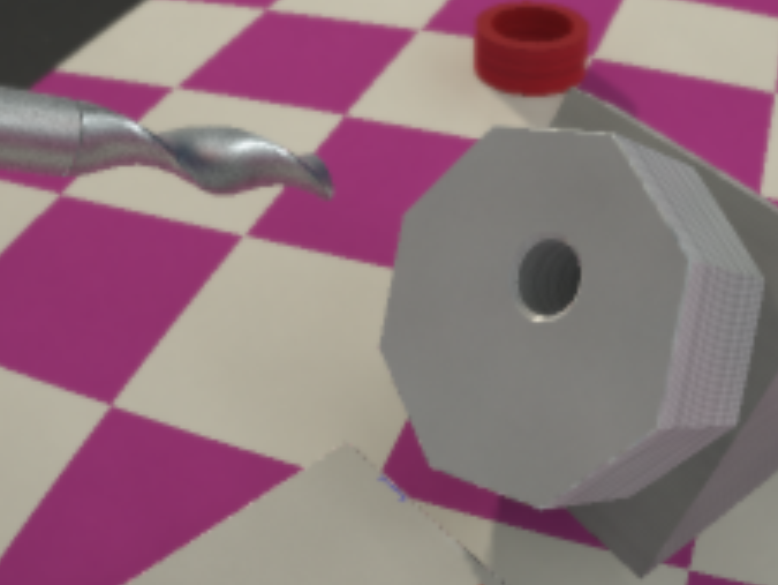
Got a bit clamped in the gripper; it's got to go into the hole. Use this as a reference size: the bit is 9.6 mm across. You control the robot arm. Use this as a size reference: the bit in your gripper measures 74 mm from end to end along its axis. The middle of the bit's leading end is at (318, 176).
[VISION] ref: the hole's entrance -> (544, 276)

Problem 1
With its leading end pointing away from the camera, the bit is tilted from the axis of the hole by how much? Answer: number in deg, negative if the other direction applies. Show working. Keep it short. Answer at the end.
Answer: Leading end at (318, 176)
30 mm back along its center line: (143, 149)
If it were straight, that would be at (143, 135)
The difference has a component of 2.1 px nearer to the camera
At about 3.59 px/mm, that's 2.1 / 3.59 = 0.6 mm
Its back end leans asin(0.6 / 30) = 1° that way, so its leading end points further from the camera
Answer: 1
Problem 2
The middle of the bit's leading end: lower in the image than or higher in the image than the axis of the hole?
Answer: Higher
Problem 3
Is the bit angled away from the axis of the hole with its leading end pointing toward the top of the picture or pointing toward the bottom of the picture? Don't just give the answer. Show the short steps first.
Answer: Leading end at (318, 176)
30 mm back along its center line: (143, 149)
If it were straight, that would be at (143, 135)
The difference has a component of 13.2 px toward the bottom of the picture
At about 7.83 px/mm, that's 13.2 / 7.83 = 1.7 mm
Its back end leans asin(1.7 / 30) = 3° that way, so its leading end points toward the top of the picture
Answer: Up
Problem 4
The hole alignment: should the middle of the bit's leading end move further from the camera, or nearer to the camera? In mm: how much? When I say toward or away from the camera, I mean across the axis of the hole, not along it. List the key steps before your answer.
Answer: Leading end at (318, 176), hole at (544, 276)
Gap along the axis ≈ 10.1 mm
Pushed straight in, it lands at (367, 188)
Its miss has a component of 190.7 px further from the camera
Scale that way ≈ 5.14 px/mm
Offset = 190.7 / 5.14 = 37.1 mm
Answer: Nearer, 37.1 mm
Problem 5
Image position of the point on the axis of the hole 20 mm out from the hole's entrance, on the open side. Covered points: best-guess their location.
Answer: (439, 257)
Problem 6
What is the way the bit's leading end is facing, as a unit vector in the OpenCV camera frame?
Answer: [0.61, 0.04, 0.79]
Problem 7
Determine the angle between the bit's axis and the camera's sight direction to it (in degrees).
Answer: 50°
